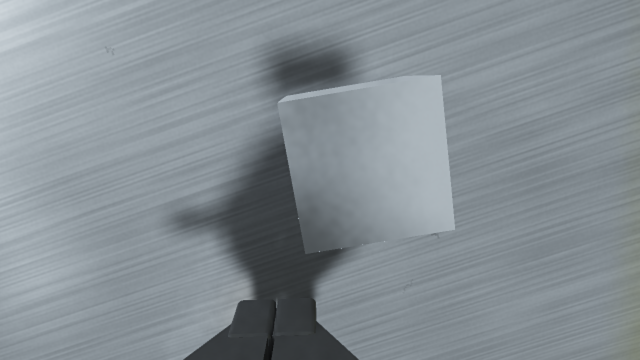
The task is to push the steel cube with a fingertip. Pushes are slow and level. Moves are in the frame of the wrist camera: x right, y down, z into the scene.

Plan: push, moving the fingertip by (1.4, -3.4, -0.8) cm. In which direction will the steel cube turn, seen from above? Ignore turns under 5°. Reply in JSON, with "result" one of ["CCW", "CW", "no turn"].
{"result": "CW"}
